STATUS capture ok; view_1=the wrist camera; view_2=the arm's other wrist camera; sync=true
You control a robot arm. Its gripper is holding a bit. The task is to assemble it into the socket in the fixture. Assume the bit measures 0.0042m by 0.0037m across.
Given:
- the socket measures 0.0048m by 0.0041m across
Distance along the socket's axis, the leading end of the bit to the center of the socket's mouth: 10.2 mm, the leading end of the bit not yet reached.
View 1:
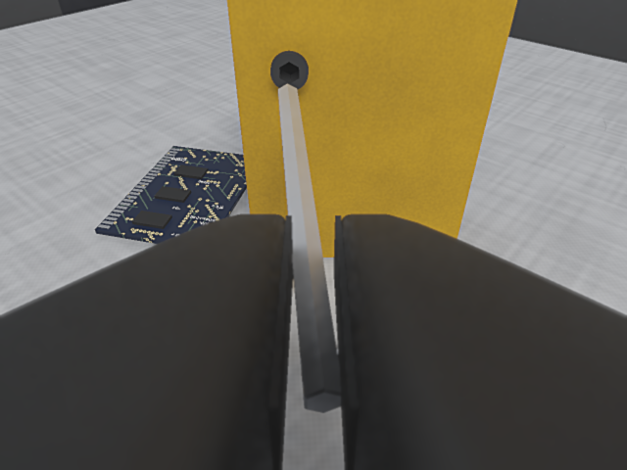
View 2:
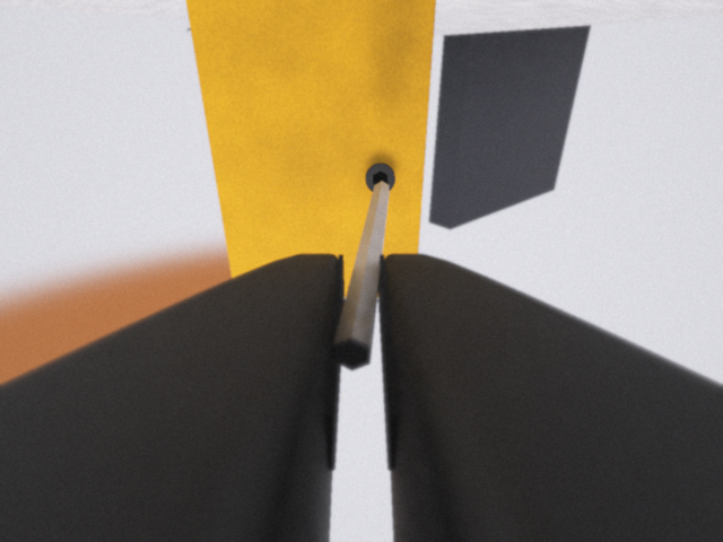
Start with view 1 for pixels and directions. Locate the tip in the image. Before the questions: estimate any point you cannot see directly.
[287, 93]
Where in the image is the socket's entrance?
[289, 73]
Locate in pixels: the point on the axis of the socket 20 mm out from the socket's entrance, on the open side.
[285, 115]
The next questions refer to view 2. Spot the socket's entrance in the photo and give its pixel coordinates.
[380, 179]
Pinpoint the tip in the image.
[381, 189]
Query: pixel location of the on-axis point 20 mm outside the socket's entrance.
[384, 201]
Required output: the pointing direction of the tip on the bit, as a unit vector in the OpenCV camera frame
[0.09, -0.43, 0.90]
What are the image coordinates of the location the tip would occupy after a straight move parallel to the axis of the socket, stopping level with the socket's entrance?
[380, 179]
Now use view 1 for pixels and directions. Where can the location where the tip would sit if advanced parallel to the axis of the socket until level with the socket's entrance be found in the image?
[289, 73]
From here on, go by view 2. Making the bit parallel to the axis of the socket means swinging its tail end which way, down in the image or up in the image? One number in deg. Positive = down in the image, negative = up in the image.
1
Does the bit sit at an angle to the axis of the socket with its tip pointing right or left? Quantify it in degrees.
Right, 5°
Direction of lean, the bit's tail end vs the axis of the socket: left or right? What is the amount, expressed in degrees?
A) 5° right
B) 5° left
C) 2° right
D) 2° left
B
